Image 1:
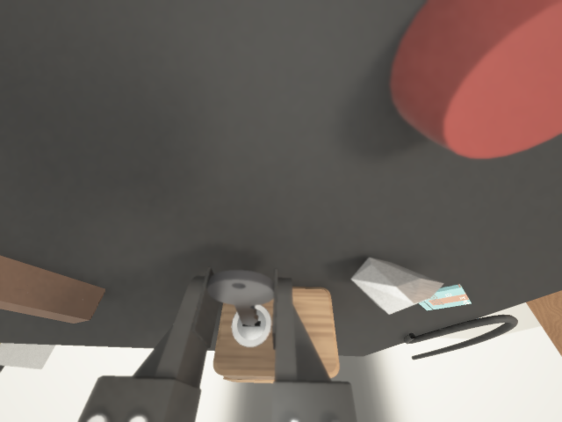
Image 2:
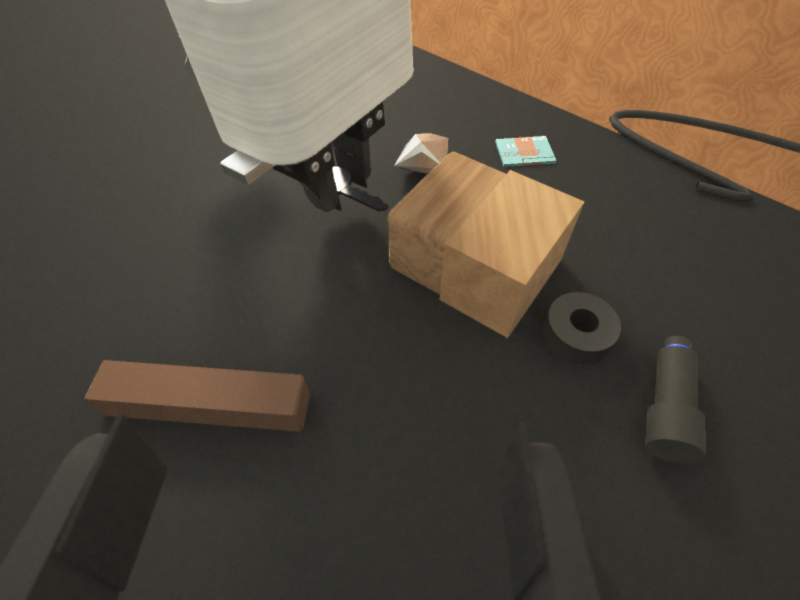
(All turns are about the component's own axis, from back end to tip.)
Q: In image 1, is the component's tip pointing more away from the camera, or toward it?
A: away
